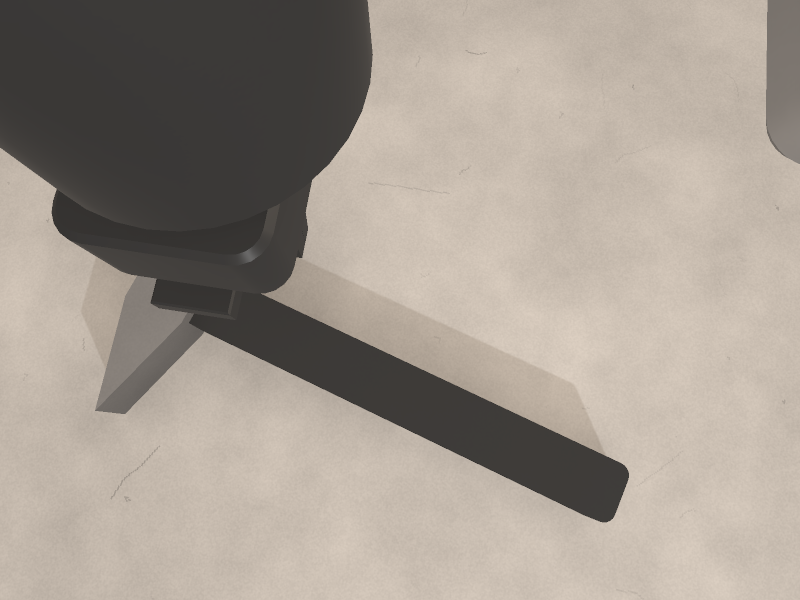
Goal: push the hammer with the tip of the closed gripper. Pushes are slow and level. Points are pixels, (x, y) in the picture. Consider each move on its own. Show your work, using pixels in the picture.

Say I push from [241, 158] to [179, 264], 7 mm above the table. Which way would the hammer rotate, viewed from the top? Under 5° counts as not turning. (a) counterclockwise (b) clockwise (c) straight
Center of mass: [207, 293]
Looking along the push, its line passes 16 mm right of the center of mass.
Pushing on the right turns it counterclockwise.
Answer: a

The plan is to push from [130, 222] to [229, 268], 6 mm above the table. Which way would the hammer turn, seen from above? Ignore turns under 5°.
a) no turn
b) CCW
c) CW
Center of mass: [207, 293]
Looking along the push, its line passes 12 mm left of the center of mass.
Pushing on the left turns it clockwise.
Answer: c

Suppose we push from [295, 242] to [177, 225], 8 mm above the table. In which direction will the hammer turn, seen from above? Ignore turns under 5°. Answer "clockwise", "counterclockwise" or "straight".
Center of mass: [207, 293]
Looking along the push, its line passes 23 mm right of the center of mass.
Pushing on the right turns it counterclockwise.
Answer: counterclockwise

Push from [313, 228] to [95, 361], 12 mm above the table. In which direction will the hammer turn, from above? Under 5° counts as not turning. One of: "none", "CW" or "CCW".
Center of mass: [207, 293]
The line of the push goes through the center of mass.
The fingertip meets that side 32° from head-on, so it slides along it, and the force ends up left of the center of mass.
That turns it clockwise.
Answer: CW

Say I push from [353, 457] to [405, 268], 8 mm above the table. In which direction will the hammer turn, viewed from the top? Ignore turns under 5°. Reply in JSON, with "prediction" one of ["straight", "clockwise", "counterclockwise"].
Center of mass: [207, 293]
Looking along the push, its line passes 64 mm right of the center of mass.
Pushing on the right turns it counterclockwise.
Answer: {"prediction": "counterclockwise"}

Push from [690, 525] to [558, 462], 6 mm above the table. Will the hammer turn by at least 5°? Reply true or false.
Center of mass: [207, 293]
Looking along the push, its line passes 1 mm left of the center of mass.
That leaves almost no lever to turn it.
Answer: false
